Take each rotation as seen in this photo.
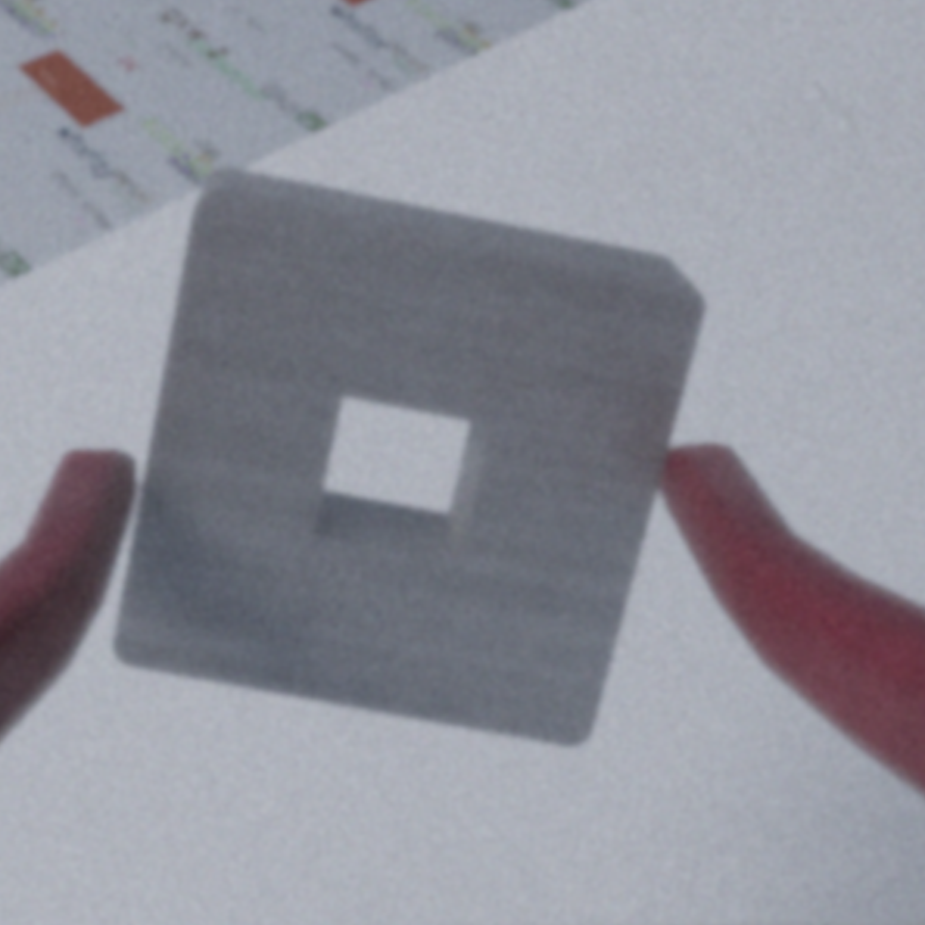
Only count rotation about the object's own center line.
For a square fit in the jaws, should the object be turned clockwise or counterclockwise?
counterclockwise
